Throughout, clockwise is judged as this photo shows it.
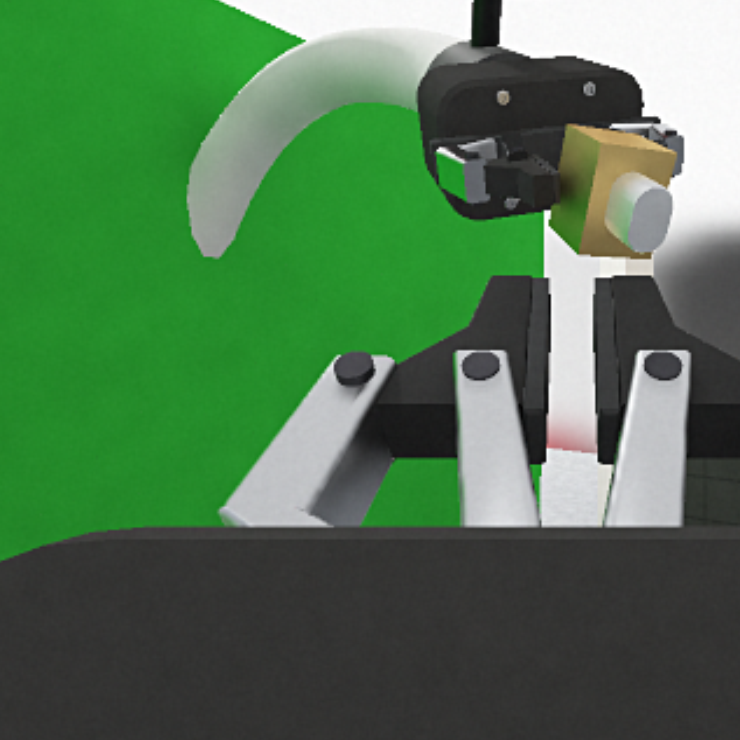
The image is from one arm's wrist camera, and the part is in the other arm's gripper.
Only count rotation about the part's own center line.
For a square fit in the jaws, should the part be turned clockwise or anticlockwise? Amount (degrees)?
13 degrees anticlockwise

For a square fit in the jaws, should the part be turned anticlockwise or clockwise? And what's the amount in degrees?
13 degrees anticlockwise
